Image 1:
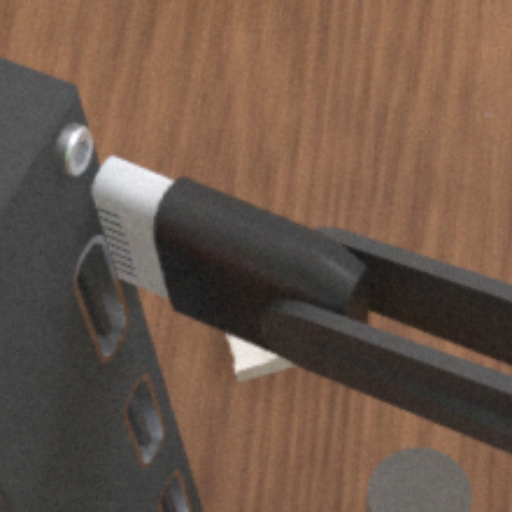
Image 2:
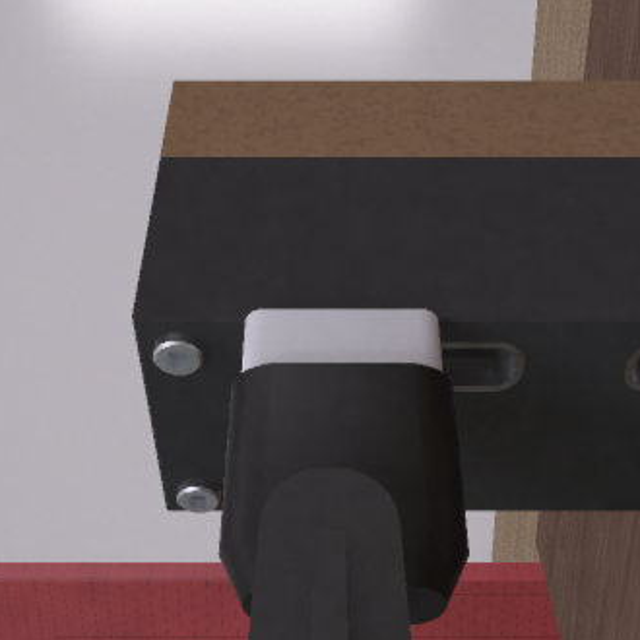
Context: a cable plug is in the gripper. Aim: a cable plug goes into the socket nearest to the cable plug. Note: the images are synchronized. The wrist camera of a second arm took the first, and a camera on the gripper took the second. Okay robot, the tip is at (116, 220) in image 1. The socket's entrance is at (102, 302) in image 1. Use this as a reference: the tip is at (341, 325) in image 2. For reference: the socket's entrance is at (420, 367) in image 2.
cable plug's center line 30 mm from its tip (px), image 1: (299, 297)
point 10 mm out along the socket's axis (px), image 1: (161, 325)
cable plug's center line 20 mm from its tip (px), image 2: (343, 454)
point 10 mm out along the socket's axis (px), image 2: (424, 426)
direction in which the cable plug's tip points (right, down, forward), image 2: [0.00, -0.74, 0.67]
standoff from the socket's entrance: 0 mm
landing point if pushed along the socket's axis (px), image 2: (341, 324)
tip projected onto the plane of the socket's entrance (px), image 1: (114, 219)

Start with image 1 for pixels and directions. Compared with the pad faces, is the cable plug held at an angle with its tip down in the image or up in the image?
up

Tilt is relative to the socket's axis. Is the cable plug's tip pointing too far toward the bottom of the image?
No

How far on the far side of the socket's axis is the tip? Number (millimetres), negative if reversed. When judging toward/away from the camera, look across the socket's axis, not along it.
-6

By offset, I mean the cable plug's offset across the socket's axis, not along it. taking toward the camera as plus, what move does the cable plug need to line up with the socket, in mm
-6 mm

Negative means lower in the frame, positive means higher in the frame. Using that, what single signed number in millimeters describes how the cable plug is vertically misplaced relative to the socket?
+12 mm

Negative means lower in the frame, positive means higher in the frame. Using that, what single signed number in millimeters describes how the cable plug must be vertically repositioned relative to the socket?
-12 mm
